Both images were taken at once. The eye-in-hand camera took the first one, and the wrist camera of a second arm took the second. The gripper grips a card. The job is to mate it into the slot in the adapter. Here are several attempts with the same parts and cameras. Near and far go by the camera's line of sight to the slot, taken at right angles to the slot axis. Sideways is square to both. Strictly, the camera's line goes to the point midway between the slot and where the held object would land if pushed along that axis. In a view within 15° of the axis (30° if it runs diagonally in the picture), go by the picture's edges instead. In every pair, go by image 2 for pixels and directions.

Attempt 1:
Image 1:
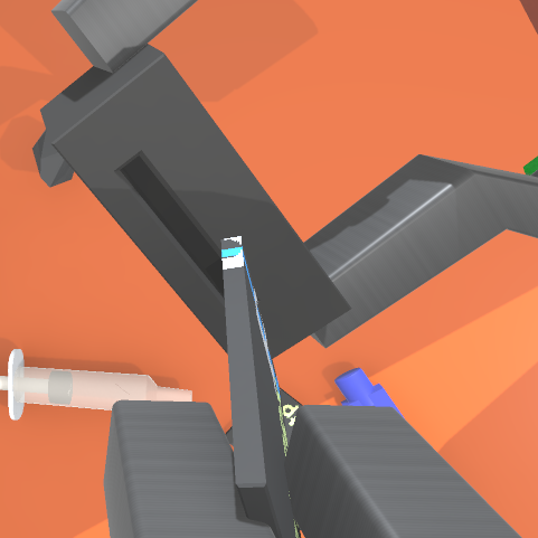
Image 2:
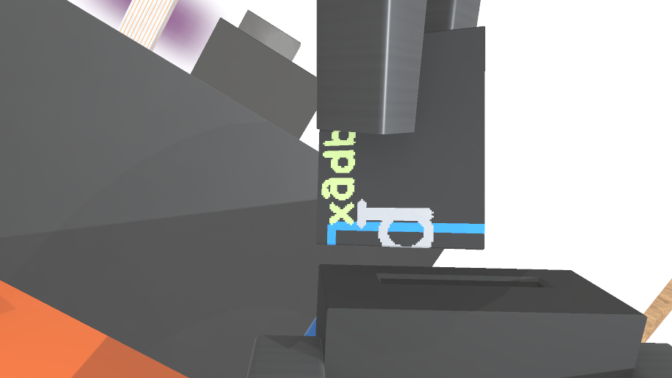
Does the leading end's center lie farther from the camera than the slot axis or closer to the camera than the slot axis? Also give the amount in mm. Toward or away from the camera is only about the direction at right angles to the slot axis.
4 mm closer
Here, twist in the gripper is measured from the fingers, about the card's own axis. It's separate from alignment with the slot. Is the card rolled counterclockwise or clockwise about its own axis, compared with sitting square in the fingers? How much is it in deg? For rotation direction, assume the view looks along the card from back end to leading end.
24.2° counterclockwise
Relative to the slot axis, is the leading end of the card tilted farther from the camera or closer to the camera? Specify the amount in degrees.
17.7° closer
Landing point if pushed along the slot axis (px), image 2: (393, 278)

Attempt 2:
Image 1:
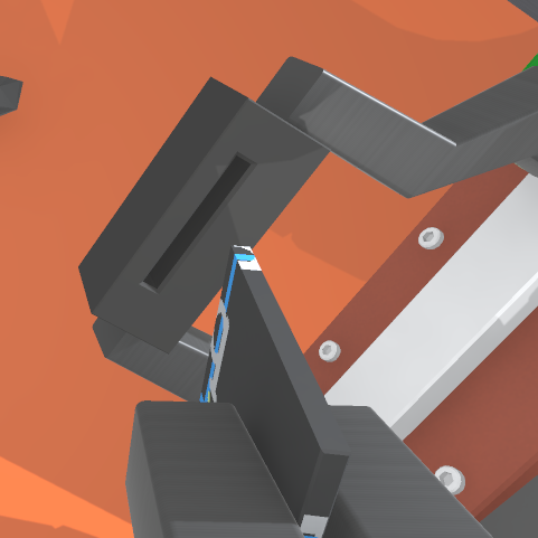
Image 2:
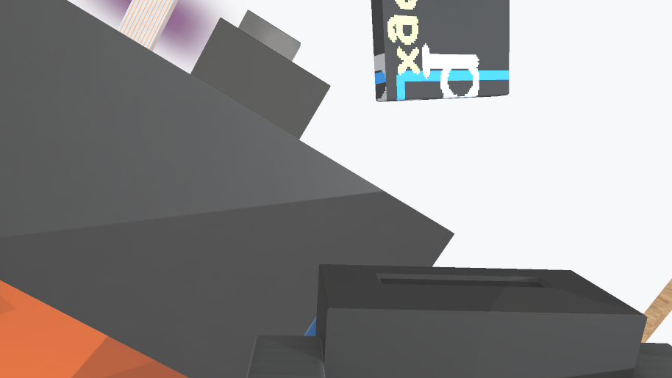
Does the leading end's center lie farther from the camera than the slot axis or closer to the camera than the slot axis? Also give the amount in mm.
0 mm
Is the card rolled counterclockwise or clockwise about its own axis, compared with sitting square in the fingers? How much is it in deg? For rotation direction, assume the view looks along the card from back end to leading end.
0.2° counterclockwise
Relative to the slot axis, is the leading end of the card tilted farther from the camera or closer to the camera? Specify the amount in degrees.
2.0° closer
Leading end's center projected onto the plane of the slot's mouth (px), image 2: (427, 273)

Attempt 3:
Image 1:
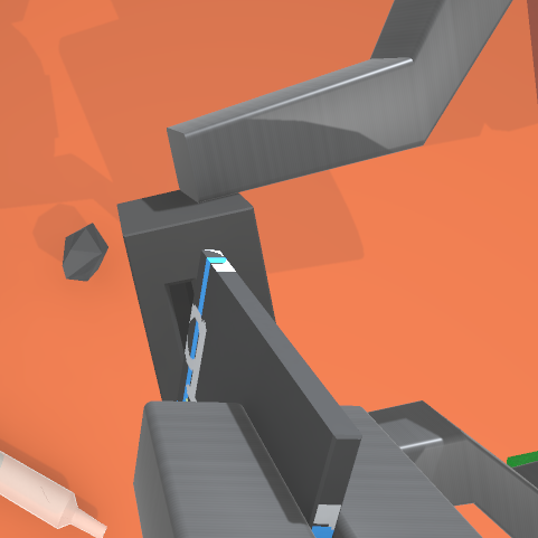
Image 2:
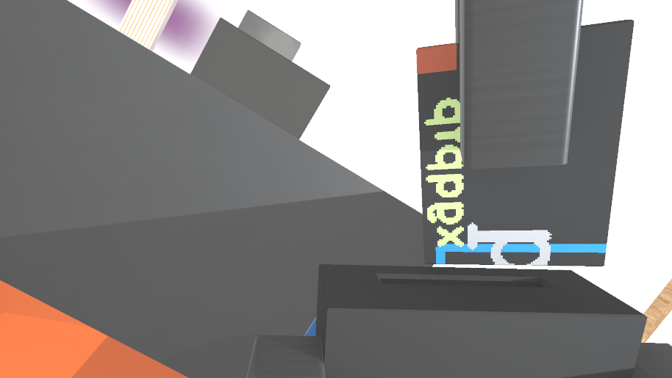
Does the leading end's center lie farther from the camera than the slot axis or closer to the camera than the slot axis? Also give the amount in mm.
3 mm farther
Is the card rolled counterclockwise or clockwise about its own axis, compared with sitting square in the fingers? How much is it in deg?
0.0°
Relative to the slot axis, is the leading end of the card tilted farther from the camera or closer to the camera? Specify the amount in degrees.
9.5° farther
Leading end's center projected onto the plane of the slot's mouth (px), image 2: (504, 281)
